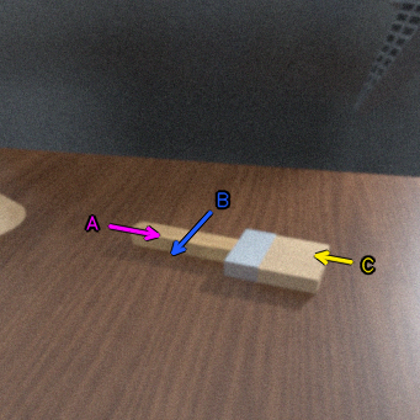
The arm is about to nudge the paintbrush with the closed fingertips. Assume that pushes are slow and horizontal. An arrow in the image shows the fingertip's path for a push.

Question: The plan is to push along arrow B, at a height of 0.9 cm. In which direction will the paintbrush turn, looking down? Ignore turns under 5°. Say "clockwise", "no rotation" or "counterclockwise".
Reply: counterclockwise
